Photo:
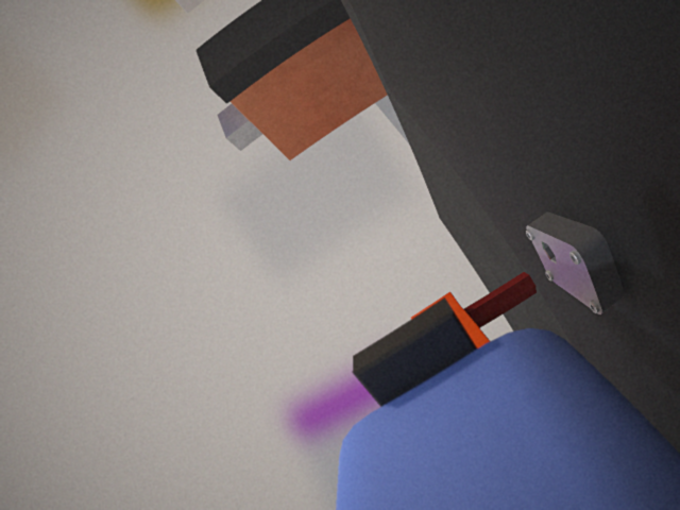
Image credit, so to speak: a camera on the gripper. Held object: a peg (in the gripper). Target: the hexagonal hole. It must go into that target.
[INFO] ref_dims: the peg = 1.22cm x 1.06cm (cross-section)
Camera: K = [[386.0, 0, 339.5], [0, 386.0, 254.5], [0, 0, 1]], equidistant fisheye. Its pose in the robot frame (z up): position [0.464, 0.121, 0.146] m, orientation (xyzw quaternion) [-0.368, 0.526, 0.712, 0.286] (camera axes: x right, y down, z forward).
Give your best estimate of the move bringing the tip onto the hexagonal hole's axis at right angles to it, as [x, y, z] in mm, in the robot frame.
[3.8, 6.9, 0.0]
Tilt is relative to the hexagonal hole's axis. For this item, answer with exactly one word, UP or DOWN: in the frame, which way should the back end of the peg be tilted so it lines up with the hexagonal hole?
DOWN
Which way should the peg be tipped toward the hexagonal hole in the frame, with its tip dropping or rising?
rising
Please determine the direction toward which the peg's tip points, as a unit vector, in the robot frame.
[-0.07, 0.07, -1.00]
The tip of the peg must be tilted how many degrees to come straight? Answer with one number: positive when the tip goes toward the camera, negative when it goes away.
+5°
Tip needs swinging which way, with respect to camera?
Toward the camera.
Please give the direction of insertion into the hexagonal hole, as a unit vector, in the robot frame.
[0.00, 0.00, -1.00]
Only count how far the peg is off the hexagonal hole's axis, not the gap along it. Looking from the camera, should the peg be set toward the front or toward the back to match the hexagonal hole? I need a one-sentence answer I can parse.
It should be set toward the back.
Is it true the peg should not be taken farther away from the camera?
No
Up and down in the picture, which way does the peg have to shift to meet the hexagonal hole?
Up
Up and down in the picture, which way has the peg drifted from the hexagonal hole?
Down
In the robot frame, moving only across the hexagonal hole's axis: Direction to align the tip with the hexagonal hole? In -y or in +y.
+y
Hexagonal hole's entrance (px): (549, 252)
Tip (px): (530, 282)
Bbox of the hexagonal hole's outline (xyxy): [542, 242, 555, 262]
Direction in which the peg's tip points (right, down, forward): [0.86, -0.50, -0.09]
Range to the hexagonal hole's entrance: 20.4 cm
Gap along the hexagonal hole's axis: 17.7 mm
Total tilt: 6°
